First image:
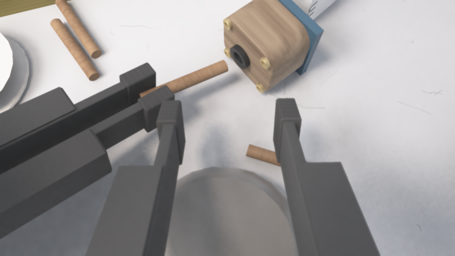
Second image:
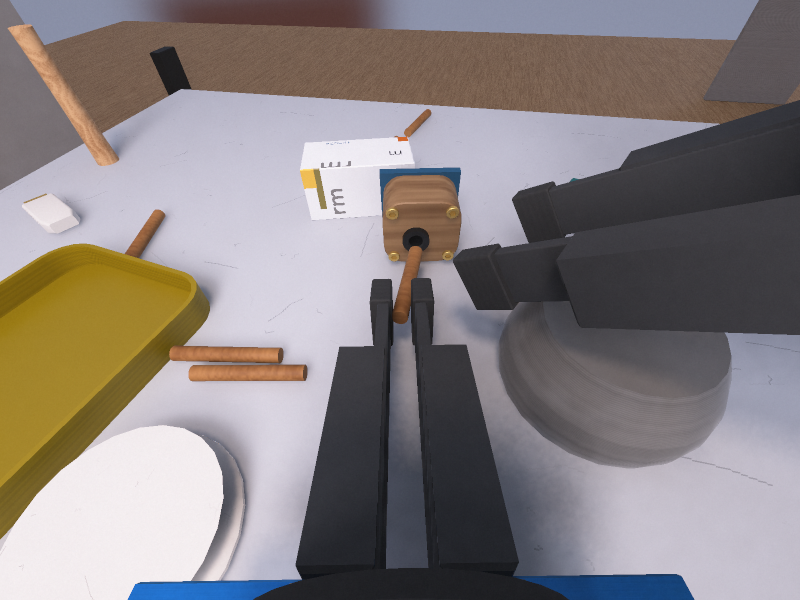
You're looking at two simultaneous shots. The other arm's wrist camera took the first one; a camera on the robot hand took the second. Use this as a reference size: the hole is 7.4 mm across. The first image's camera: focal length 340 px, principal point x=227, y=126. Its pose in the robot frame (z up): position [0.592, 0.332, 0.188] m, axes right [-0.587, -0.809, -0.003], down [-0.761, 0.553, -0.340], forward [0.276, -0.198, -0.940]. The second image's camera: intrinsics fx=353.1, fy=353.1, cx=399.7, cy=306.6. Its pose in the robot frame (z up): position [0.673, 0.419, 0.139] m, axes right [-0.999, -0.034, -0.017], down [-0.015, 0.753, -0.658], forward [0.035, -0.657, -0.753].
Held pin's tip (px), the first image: x=225, y=65
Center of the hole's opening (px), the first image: x=237, y=58
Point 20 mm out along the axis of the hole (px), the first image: x=210, y=78
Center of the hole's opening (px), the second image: x=416, y=242
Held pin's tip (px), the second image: x=415, y=251
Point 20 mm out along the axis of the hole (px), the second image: x=417, y=267
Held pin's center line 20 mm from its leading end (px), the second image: x=410, y=274
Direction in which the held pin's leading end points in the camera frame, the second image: [0.17, -0.67, 0.72]
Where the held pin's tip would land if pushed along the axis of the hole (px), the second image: x=415, y=241
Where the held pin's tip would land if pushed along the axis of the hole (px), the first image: x=237, y=57
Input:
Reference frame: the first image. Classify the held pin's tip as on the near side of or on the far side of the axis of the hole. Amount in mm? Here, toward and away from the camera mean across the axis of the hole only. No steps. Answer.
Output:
0.5 mm to the near side
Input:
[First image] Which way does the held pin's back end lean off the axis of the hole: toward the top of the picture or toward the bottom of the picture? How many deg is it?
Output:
12° up
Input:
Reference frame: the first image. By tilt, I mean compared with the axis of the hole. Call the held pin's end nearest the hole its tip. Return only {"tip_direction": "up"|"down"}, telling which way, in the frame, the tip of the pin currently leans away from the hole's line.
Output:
{"tip_direction": "down"}
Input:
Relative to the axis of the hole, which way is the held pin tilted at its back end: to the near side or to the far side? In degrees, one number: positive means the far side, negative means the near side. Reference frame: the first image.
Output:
-1
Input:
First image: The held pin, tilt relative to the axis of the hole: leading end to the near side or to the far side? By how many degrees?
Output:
1° to the far side
